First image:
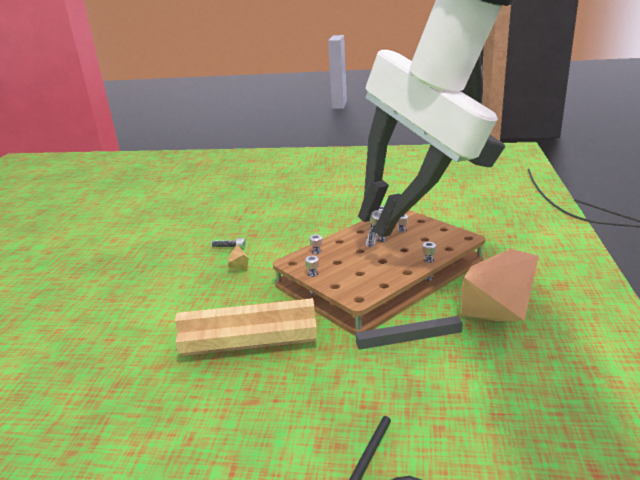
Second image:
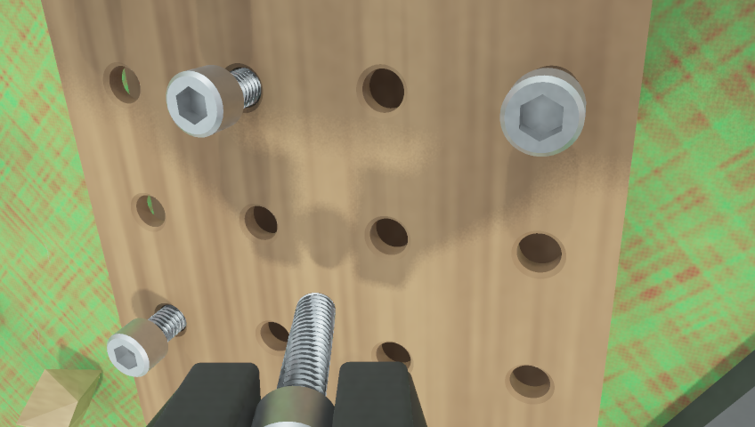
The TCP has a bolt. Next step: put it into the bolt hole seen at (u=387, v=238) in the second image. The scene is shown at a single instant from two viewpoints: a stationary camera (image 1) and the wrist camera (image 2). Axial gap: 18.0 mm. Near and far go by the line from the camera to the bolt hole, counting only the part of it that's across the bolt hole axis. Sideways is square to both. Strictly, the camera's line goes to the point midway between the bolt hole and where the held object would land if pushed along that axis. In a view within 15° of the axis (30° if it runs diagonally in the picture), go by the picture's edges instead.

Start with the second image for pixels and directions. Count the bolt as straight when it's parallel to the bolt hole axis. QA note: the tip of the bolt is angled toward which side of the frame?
Left
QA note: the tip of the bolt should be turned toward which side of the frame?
Right
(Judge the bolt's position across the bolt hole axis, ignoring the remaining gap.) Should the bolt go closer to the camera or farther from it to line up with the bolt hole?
Closer
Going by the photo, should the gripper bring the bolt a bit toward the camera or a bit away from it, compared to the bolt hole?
A bit toward the camera, 11.8 mm.
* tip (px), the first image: [369, 244]
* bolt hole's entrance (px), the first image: [382, 261]
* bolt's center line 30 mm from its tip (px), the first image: [376, 221]
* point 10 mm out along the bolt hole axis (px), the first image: [382, 252]
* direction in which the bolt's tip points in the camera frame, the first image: [-0.14, 0.73, 0.67]
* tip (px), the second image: [316, 308]
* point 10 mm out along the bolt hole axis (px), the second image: [371, 259]
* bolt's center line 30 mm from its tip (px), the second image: [296, 419]
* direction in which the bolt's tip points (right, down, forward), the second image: [0.00, -0.40, 0.92]
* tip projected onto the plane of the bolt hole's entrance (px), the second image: [350, 267]
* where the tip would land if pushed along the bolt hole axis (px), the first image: [370, 261]
